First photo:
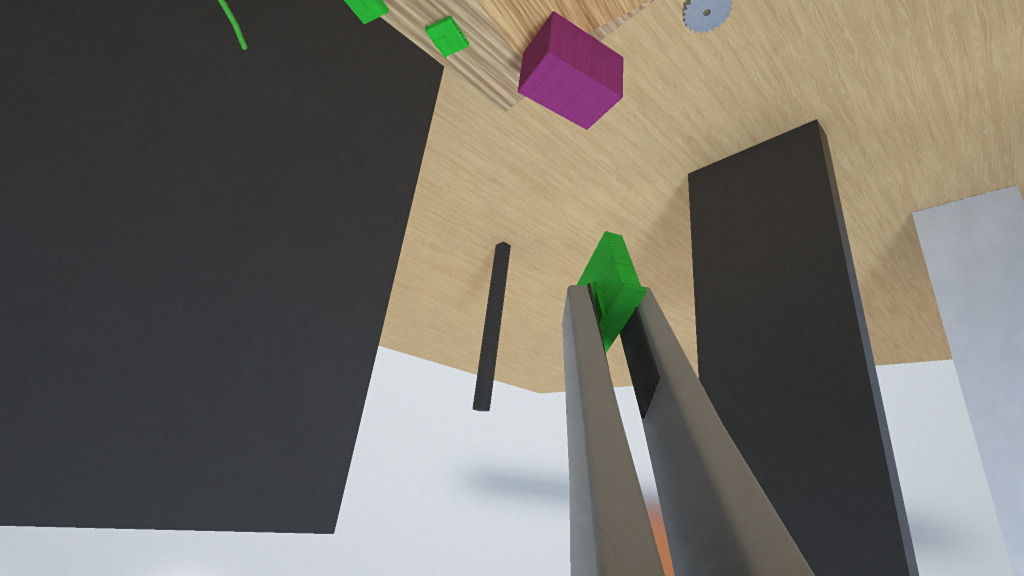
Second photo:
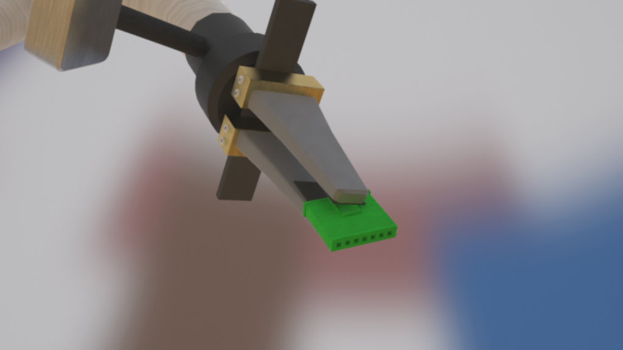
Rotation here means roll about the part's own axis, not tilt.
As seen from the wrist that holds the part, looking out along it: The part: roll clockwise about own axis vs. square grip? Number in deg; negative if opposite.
15
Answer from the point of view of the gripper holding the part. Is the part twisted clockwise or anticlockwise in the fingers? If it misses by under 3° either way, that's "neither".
Clockwise
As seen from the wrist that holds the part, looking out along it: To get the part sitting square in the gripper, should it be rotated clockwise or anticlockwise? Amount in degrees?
Anticlockwise, 15°
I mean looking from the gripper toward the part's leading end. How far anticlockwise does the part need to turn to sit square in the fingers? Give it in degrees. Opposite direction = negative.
15
